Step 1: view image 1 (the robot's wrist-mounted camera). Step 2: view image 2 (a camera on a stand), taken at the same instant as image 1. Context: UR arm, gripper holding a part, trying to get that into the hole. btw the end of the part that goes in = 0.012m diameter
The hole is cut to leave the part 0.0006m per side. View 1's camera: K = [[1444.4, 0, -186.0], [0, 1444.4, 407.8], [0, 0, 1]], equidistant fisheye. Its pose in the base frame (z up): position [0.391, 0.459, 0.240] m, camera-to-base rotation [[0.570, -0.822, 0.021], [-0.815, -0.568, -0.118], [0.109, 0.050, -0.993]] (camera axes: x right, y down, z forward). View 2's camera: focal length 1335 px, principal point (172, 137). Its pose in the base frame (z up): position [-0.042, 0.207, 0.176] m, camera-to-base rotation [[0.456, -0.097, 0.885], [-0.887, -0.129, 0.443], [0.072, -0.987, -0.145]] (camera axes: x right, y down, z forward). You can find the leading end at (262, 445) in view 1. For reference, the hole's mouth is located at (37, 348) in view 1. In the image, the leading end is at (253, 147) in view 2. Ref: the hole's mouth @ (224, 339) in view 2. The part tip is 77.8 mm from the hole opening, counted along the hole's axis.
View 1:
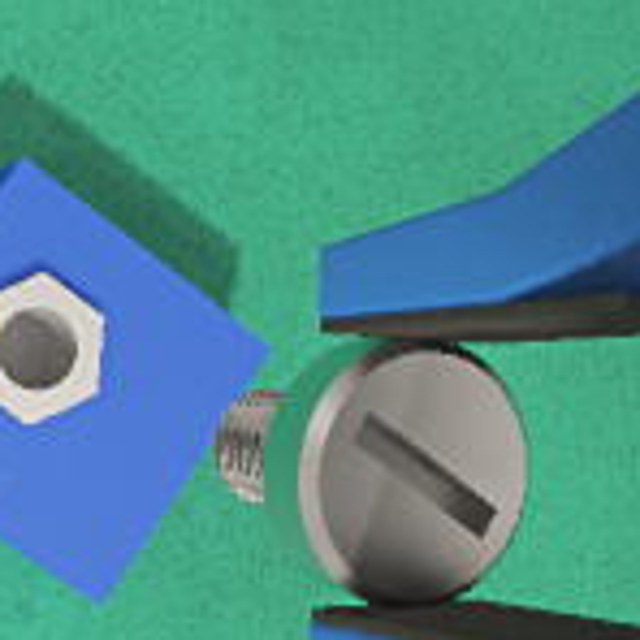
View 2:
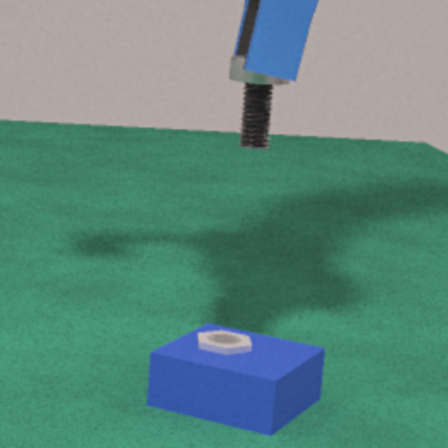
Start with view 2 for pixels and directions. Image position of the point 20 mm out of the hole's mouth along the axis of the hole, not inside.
(228, 289)

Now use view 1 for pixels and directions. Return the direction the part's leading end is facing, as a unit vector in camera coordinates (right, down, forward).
[-0.11, -0.05, 0.99]

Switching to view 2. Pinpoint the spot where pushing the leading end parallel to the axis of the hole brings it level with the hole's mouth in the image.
(237, 346)

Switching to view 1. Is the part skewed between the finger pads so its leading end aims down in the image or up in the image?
Up

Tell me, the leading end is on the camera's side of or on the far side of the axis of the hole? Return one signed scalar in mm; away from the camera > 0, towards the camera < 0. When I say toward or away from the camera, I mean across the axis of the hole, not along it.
4.5

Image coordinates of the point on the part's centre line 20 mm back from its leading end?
(350, 462)

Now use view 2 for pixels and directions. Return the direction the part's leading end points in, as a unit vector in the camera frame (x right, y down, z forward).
[-0.07, 0.99, 0.14]

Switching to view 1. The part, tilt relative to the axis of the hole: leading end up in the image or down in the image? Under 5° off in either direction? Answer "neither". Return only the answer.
neither

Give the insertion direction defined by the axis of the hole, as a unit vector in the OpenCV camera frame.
[-0.11, -0.05, 0.99]

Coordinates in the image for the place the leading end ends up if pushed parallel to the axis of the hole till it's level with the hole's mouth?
(58, 408)

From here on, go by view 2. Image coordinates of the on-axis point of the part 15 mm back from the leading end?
(256, 108)

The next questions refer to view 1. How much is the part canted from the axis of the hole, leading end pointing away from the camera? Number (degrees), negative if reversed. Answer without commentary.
0

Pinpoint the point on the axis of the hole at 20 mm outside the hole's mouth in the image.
(74, 350)
